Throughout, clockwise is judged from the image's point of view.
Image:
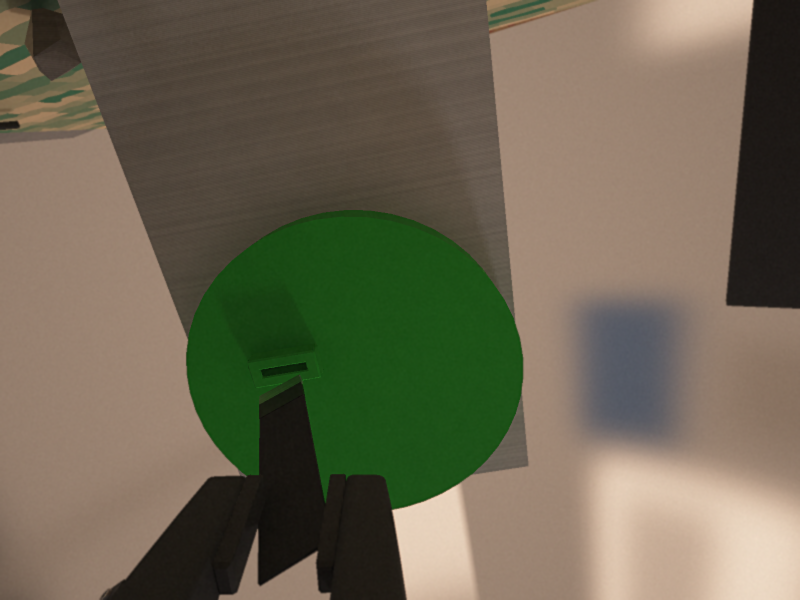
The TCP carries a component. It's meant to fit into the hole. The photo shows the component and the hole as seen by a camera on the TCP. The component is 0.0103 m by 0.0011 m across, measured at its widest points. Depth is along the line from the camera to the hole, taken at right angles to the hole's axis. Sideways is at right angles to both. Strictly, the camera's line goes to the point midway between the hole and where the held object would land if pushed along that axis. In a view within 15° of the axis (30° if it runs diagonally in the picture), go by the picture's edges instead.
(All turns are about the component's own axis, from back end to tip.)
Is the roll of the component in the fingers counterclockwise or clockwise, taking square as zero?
Counterclockwise
